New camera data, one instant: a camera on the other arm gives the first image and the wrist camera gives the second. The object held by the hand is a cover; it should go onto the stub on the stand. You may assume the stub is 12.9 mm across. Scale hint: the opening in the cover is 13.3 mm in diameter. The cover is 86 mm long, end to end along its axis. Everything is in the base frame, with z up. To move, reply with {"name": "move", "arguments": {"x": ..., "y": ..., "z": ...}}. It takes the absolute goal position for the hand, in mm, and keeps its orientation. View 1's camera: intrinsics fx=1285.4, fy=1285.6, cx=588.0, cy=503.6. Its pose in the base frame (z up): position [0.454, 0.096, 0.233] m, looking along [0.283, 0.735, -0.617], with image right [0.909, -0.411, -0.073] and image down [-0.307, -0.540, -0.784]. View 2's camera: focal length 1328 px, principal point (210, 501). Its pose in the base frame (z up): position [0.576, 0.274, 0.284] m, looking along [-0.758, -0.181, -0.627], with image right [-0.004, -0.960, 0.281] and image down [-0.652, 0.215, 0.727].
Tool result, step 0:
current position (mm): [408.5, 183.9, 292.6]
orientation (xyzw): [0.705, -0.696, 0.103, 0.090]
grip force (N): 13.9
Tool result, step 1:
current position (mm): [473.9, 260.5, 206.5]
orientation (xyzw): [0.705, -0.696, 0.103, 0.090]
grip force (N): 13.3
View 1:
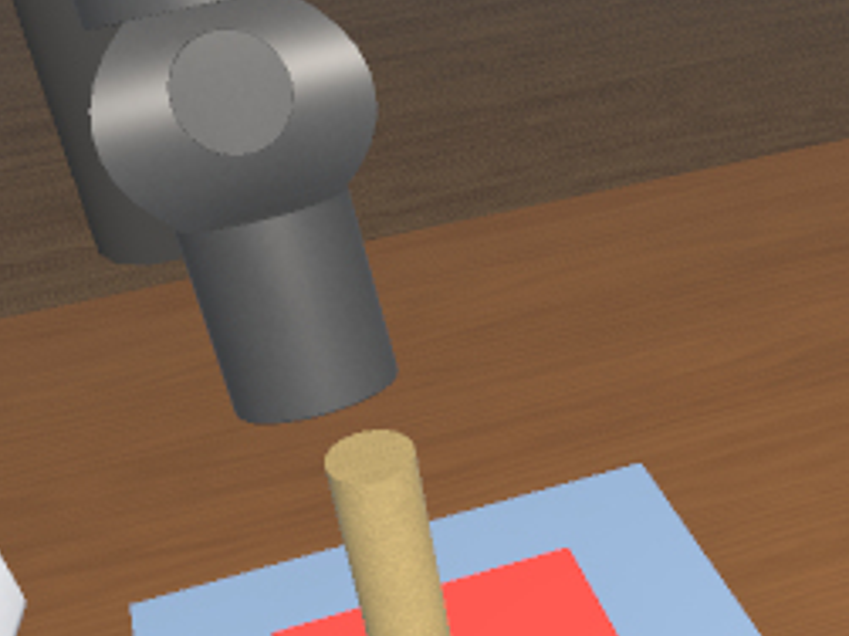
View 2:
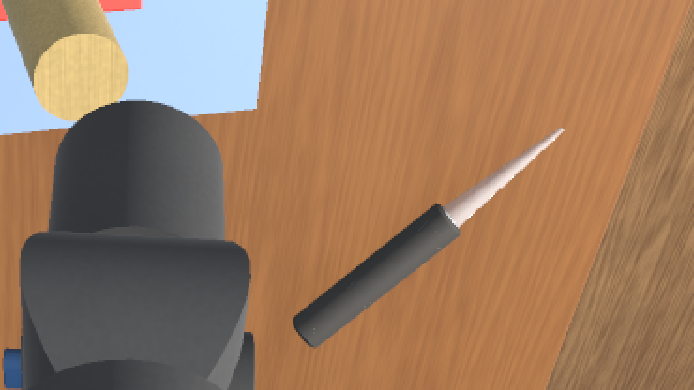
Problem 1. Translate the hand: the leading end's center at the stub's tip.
{"name": "move", "arguments": {"x": 479.4, "y": 264.4, "z": 191.7}}
